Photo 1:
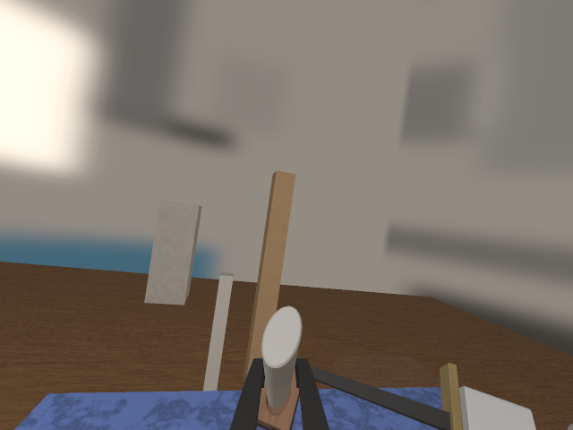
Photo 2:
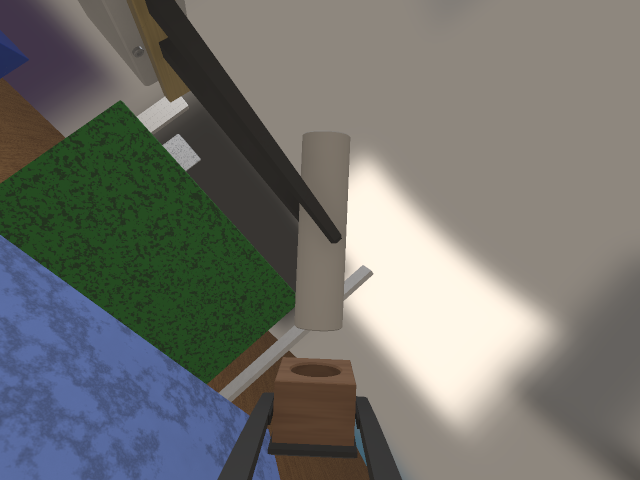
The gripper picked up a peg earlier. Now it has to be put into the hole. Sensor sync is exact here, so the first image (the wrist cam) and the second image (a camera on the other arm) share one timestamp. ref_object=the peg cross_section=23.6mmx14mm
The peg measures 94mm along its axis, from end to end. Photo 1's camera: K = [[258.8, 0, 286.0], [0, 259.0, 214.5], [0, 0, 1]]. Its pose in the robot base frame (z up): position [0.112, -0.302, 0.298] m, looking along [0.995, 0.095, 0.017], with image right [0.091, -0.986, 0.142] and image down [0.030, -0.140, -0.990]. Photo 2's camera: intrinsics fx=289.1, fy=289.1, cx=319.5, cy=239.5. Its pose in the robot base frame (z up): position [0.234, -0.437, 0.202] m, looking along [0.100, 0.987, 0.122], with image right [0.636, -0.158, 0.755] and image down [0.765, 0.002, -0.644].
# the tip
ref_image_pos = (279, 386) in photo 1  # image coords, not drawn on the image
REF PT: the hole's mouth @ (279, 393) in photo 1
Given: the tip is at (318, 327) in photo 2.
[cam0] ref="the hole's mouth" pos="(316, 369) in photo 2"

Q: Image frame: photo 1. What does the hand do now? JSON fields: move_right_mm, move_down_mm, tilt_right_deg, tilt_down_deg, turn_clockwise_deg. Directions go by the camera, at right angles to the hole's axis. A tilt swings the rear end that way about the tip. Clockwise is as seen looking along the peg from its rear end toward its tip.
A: {"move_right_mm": -0.1, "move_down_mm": 0.3, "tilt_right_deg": 0, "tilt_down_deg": 0, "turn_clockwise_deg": 0}
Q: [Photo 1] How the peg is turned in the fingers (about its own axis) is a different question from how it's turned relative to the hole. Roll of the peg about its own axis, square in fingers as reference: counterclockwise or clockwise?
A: Clockwise
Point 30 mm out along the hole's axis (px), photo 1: (279, 383)
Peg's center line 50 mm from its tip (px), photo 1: (280, 365)
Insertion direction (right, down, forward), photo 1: [-0.03, 0.69, 0.72]
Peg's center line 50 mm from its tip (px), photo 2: (322, 225)
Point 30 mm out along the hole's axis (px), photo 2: (318, 307)
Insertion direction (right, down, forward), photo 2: [-0.04, 1.00, -0.01]
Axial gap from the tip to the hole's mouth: 20.5 mm
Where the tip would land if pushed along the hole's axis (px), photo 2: (316, 369)
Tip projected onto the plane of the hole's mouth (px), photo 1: (279, 392)
